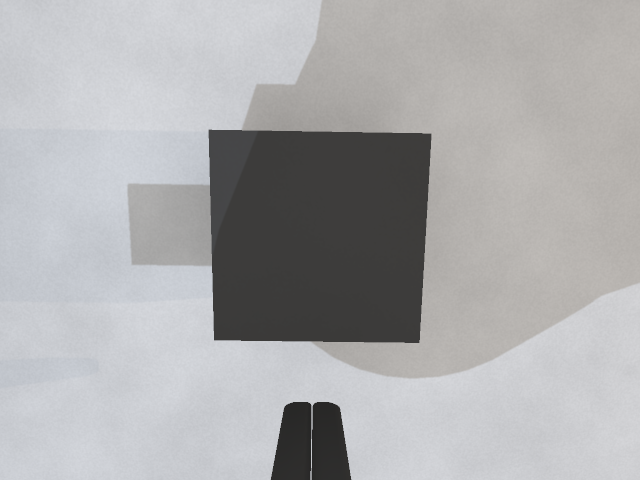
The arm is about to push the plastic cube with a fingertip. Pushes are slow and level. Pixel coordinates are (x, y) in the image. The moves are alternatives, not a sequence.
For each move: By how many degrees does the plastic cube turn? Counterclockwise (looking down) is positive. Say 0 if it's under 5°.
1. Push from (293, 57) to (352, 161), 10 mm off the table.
-13
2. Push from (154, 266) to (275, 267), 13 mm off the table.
19
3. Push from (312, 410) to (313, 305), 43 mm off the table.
0
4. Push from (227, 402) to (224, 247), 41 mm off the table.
-28
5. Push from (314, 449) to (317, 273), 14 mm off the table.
0
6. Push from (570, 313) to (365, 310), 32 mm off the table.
-21
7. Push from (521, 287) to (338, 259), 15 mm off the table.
-21
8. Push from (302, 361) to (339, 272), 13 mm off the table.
6
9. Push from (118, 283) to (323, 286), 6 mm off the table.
42
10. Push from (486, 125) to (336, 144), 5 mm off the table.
31
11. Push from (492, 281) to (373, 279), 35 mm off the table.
-15
